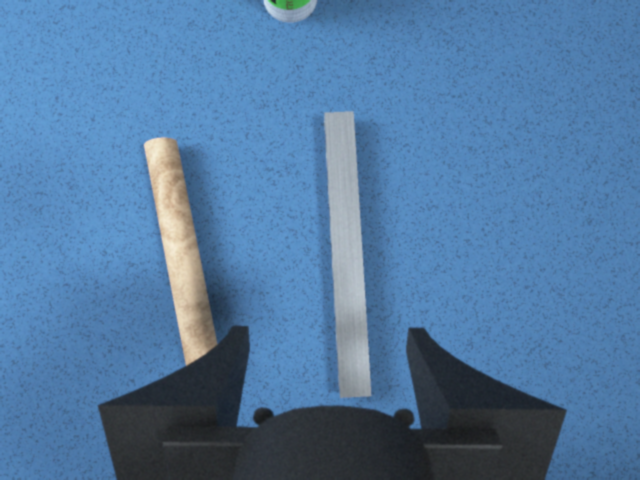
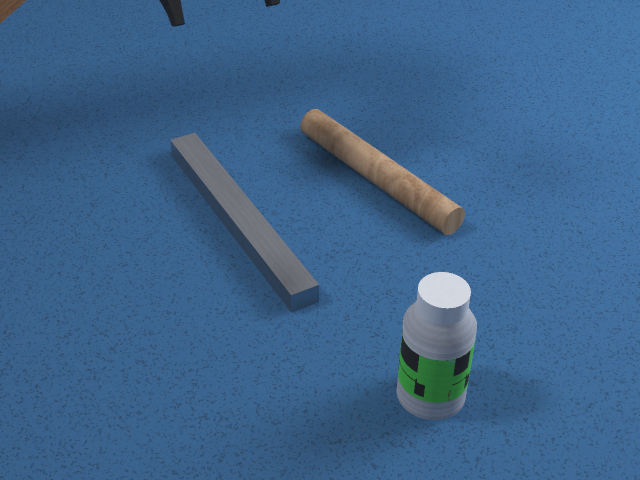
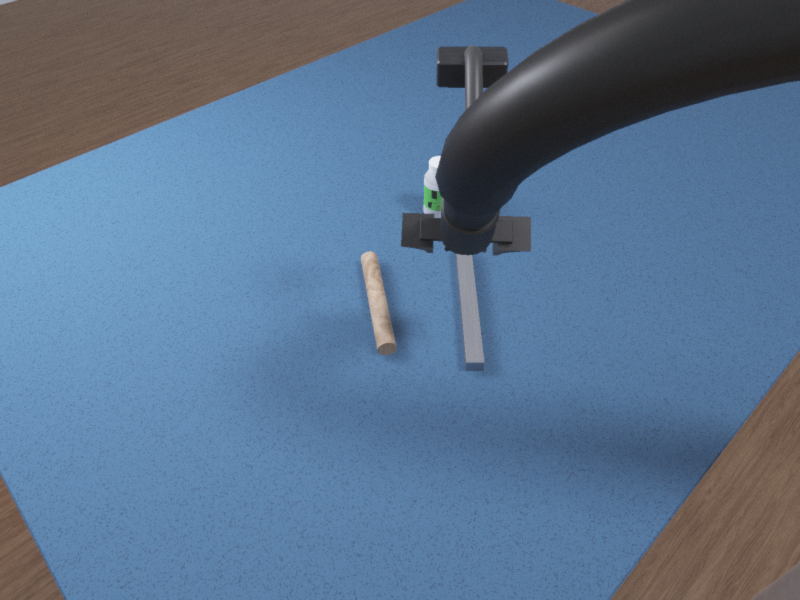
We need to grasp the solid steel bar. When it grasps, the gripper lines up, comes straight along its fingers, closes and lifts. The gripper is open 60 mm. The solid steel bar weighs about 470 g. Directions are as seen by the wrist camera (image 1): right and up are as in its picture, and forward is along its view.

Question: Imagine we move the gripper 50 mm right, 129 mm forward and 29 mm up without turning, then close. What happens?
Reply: A finger hits the solid steel bar on the way in.

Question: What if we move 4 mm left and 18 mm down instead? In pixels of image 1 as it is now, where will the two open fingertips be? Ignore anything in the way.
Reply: (239, 384) and (396, 385)

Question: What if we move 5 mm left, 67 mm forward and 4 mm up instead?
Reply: (261, 302) and (373, 303)
